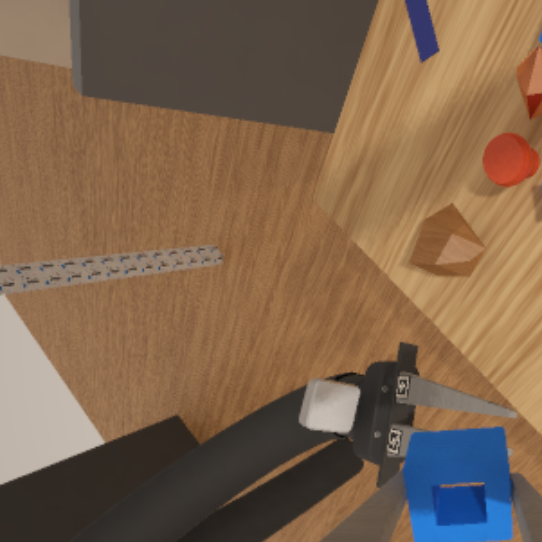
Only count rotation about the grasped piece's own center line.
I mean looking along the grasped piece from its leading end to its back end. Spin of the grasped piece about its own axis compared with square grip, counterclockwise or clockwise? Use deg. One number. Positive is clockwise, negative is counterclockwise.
6.7
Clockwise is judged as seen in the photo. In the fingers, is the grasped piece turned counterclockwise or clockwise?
counterclockwise
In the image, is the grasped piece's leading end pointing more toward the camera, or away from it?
away
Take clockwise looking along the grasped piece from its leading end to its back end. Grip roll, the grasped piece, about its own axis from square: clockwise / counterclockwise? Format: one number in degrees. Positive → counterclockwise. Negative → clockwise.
-6.7
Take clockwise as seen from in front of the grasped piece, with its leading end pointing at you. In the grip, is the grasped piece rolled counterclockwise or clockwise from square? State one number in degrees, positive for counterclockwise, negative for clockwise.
-6.7
